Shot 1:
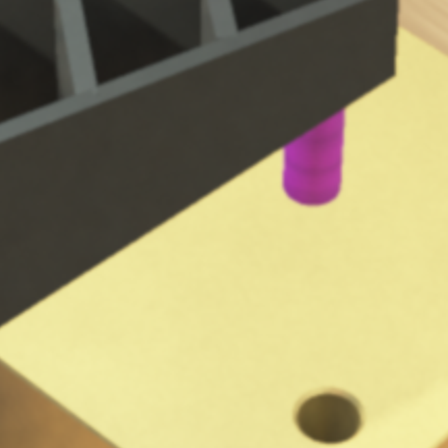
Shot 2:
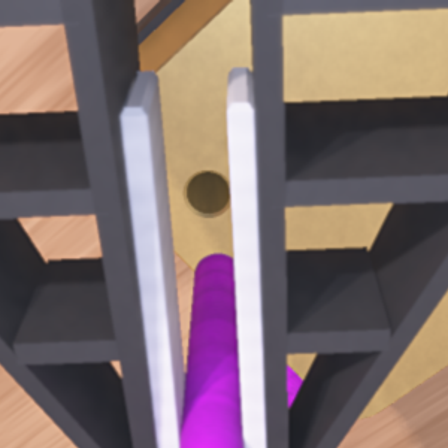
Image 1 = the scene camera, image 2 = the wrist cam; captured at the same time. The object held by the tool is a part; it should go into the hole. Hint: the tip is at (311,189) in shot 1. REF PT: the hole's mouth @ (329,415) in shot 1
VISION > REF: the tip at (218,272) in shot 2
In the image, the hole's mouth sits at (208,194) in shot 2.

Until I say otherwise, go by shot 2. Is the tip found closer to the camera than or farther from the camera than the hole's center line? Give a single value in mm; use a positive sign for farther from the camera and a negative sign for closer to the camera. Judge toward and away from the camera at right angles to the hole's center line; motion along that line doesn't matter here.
-2
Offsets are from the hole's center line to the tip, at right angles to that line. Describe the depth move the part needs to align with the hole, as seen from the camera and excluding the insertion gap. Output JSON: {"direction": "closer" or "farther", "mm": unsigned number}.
{"direction": "farther", "mm": 2}
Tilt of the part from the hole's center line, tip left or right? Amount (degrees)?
0 degrees
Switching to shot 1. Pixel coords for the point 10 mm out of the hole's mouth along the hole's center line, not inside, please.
(333,345)
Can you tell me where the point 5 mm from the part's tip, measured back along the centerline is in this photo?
(313,150)
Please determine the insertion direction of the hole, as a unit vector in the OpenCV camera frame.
[0.03, 0.76, 0.65]
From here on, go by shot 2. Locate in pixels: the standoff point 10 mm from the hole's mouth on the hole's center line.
(206,223)
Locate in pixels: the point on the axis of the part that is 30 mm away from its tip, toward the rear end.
(212,432)
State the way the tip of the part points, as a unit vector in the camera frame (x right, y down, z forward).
[-0.01, -0.55, 0.83]
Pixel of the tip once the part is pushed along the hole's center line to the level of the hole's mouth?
(221,177)
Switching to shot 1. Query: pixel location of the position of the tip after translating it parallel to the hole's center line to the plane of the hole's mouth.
(301,401)
